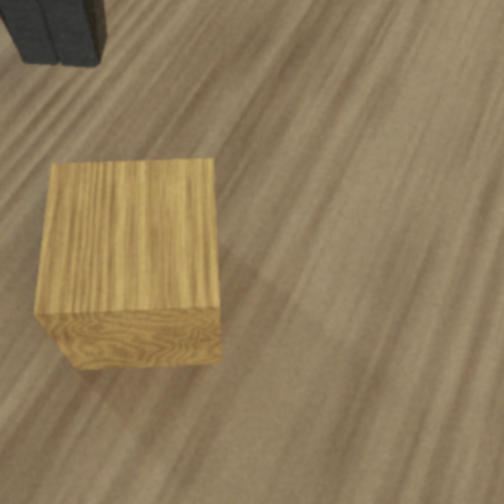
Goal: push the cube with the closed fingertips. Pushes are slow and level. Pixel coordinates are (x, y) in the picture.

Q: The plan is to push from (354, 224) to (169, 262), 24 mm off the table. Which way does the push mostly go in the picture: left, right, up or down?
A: left

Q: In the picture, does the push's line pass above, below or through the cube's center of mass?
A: Through it

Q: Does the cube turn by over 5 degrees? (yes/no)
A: no
